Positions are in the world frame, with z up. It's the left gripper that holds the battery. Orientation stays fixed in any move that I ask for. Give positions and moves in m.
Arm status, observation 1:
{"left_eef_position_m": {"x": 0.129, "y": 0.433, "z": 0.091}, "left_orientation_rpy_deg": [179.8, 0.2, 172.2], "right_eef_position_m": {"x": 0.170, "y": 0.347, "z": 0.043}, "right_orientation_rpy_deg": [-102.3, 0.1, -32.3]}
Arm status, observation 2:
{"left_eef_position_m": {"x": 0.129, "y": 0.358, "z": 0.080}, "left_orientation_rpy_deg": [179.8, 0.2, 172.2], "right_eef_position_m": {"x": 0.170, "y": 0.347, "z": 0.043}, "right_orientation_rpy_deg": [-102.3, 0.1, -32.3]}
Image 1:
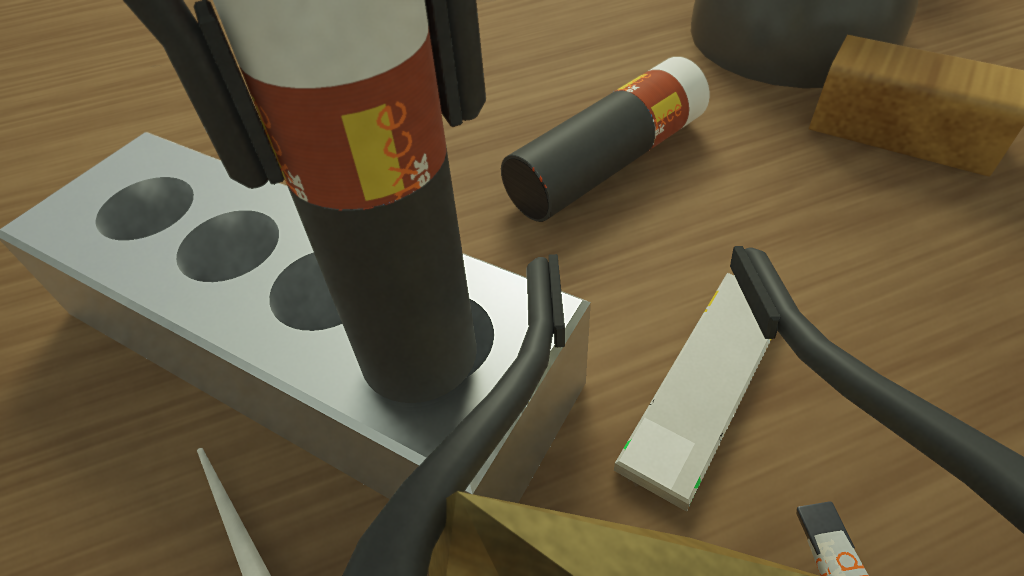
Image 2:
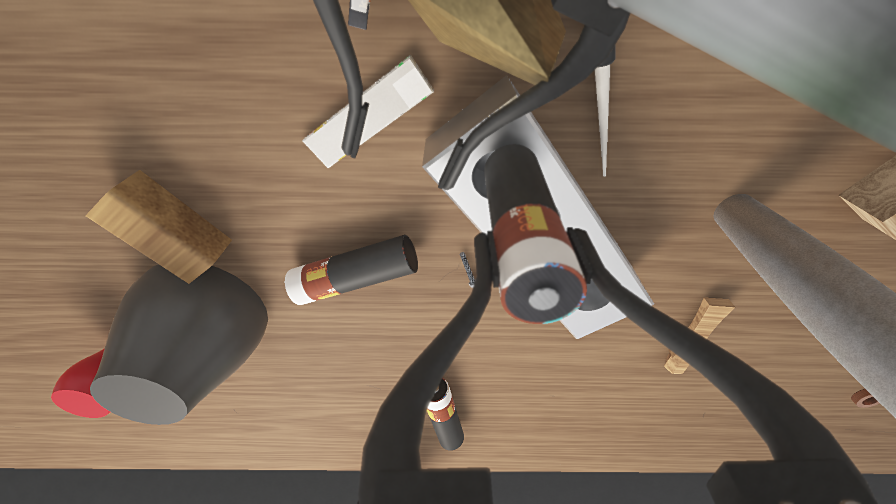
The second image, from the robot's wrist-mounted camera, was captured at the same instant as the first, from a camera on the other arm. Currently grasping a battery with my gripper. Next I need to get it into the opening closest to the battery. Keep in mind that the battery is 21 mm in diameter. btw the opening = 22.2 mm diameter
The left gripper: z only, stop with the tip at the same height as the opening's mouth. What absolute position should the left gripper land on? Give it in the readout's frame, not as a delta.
{"x": 0.129, "y": 0.358, "z": 0.078}
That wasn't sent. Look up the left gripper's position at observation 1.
{"x": 0.129, "y": 0.433, "z": 0.091}
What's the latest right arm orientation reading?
[-102.3, 0.1, -32.3]
